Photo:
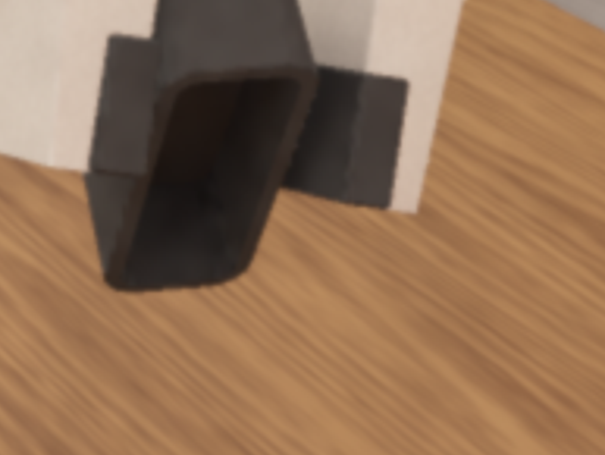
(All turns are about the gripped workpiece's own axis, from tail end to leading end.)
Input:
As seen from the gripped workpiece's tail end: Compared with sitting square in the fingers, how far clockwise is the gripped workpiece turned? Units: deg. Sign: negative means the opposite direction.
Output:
18
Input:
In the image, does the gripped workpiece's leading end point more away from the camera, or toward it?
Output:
toward
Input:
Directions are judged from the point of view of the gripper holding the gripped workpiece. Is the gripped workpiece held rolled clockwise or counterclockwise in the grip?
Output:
clockwise
